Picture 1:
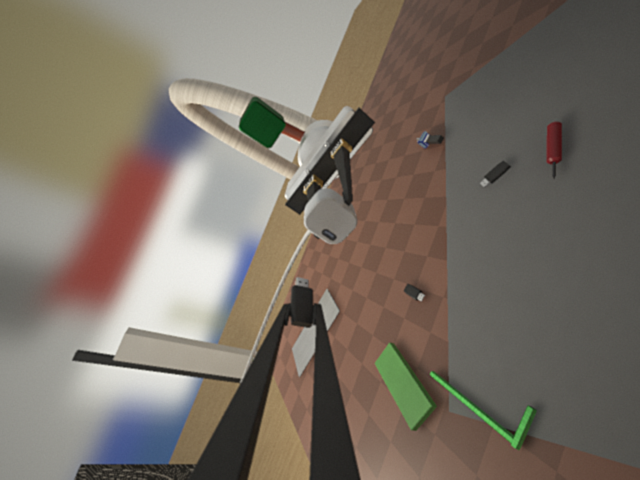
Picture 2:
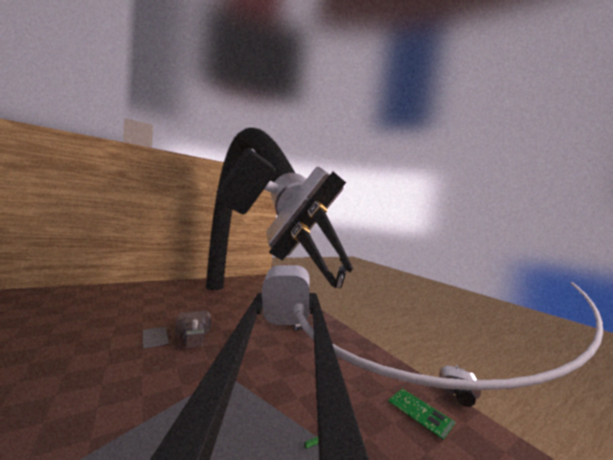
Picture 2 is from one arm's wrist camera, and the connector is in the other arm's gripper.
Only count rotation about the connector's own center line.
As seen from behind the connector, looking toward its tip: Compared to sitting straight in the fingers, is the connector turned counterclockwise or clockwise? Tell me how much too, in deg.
clockwise, 24 degrees

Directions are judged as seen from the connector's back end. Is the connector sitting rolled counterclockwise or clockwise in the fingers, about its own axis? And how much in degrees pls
clockwise, 24 degrees

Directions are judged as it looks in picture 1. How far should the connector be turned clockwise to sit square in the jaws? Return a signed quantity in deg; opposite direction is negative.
-24

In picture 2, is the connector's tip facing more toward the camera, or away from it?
toward

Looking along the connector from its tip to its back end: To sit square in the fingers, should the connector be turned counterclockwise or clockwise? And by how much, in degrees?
clockwise, 24 degrees
